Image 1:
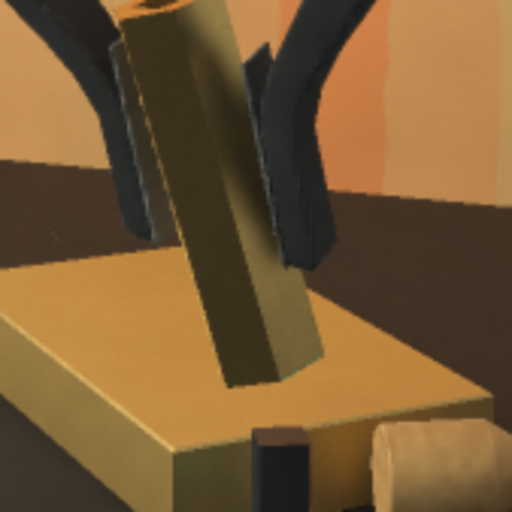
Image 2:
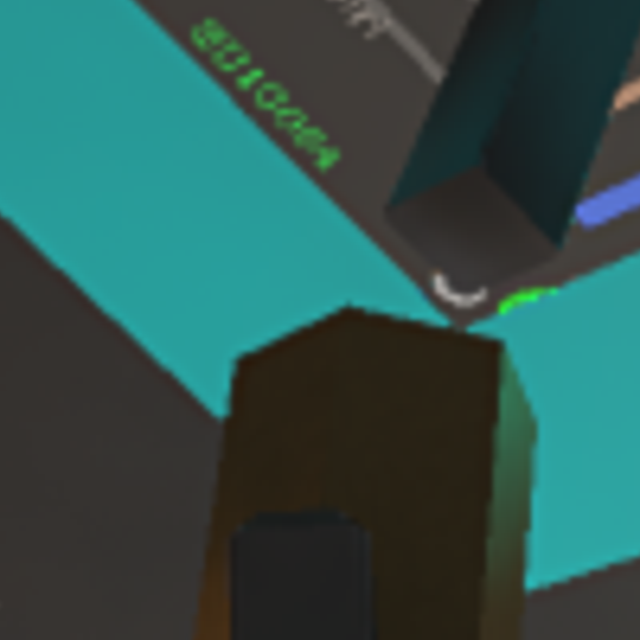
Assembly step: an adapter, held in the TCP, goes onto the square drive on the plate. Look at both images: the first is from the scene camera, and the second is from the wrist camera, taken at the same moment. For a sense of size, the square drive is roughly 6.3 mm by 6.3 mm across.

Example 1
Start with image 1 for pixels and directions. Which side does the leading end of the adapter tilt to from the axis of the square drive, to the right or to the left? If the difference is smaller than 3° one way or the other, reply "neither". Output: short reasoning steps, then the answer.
Leading end at (271, 363)
30 mm back along its center line: (206, 136)
If it were straight, that would be at (274, 124)
The difference has a component of 67.9 px to the left
At about 8.24 px/mm, that's 67.9 / 8.24 = 8.2 mm
Its tail end leans asin(8.2 / 30) = 16° that way, so its leading end points to the right
Answer: right
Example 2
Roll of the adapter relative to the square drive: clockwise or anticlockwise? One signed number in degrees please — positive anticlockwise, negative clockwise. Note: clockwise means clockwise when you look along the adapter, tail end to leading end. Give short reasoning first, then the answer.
Across its leading end, its midline runs from (229, 387) to (312, 339)
Matched to the square drive, that would run from (218, 381) to (324, 345)
So it's rolled about 30° anticlockwise
Answer: 30
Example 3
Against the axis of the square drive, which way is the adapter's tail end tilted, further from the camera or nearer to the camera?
nearer
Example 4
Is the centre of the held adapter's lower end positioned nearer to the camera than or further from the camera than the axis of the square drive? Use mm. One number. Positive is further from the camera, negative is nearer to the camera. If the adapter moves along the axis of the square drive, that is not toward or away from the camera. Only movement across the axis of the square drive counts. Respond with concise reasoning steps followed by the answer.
Image 1: leading end at (271, 363), square drive at (281, 435)
Image 2: leading end at (387, 386), square drive at (470, 234)
Let g be the gap along the axis, d the offset away from image 1's camera, and s the offset to the right in image 1
s ≈ -1.3 mm
In image 1 it looks 8.6 mm out along the axis: 0.94 g + 0.35 d = 8.6
In image 2 it looks -0.9 mm across the axis (right is positive): -0.68 d - 0.73 s = -0.9
Solving: g = 8.1 mm, d = 2.7 mm
Answer: 2.7
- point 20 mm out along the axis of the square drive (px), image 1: (283, 276)
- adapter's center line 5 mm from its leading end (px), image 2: (376, 480)
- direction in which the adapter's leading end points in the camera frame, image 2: [0.14, -0.88, 0.45]
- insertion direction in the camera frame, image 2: [0.35, -0.74, 0.57]
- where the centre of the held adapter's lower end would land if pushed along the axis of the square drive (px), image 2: (436, 266)
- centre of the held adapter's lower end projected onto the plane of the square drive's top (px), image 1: (270, 427)
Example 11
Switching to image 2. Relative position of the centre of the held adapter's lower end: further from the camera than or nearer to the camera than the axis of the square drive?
further
